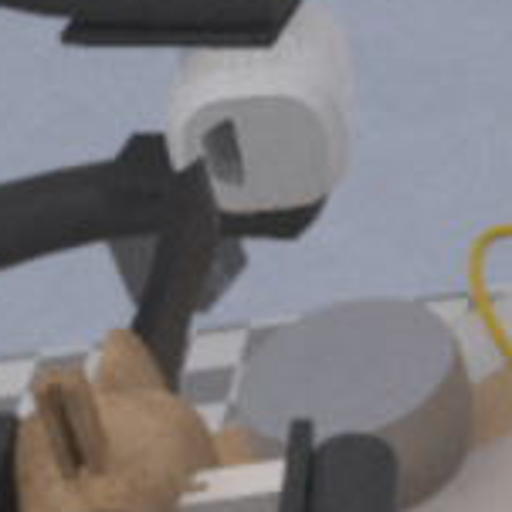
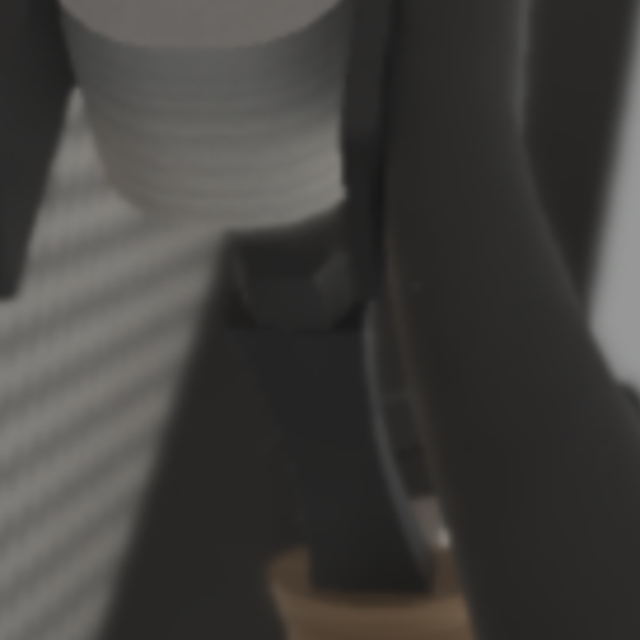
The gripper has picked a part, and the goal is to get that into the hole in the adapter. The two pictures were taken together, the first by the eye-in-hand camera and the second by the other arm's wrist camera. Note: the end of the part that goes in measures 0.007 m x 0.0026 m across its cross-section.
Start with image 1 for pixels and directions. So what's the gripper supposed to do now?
Swing the part's back end 2° right and 3° farther from the camera, pivoting on its tip. Roll it 4° clockwise, as seen from its back end. Move the part 1.6 mm right and 1.1 mm farther from the camera. Then guide it straight in.
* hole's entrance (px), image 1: (223, 154)
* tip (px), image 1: (200, 185)
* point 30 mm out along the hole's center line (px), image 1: (194, 330)
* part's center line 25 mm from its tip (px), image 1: (163, 323)
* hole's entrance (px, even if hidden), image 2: (242, 161)
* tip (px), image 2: (283, 262)
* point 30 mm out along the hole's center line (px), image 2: (293, 434)
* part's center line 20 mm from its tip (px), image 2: (335, 442)
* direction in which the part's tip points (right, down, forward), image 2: [-0.07, -0.70, -0.71]
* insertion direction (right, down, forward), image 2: [0.00, -0.69, -0.73]
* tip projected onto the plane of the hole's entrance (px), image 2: (269, 179)
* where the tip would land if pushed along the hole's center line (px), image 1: (208, 141)
